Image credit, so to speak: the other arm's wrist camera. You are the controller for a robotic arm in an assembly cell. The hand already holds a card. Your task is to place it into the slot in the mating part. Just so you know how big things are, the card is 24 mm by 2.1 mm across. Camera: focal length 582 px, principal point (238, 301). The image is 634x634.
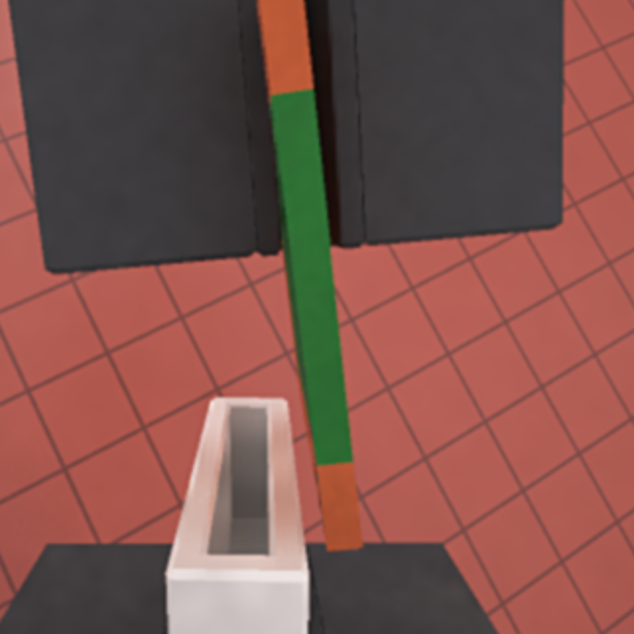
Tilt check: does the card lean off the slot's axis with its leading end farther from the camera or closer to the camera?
farther
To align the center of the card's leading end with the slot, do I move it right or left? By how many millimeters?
left, 6 mm
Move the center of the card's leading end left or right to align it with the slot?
left
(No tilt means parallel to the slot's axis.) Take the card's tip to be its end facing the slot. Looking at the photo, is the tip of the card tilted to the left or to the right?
To the right.
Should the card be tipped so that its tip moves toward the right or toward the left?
Its tip should move toward the left.
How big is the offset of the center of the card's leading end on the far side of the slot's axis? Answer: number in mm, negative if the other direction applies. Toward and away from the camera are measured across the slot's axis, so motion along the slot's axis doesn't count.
-1
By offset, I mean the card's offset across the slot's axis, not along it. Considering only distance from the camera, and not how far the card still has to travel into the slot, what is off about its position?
It is too close to the camera
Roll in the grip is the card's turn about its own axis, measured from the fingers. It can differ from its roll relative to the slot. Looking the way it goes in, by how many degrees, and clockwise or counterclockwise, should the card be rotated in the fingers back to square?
It should be rotated 7° counterclockwise back to square.
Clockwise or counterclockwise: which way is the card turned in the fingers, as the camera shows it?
clockwise
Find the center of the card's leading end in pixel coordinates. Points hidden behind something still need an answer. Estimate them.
(324, 456)
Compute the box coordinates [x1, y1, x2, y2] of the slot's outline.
[206, 403, 270, 552]
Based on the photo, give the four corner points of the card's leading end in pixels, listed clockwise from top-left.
(300, 400), (321, 397), (363, 550), (327, 553)
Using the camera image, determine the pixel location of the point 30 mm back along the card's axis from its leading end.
(276, 57)
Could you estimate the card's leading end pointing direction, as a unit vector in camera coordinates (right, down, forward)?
[0.14, 0.97, 0.21]
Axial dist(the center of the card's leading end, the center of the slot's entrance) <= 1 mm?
yes
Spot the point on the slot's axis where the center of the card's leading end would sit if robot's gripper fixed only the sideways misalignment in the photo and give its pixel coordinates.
(244, 449)
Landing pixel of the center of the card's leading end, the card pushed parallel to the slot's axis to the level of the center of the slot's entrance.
(323, 464)
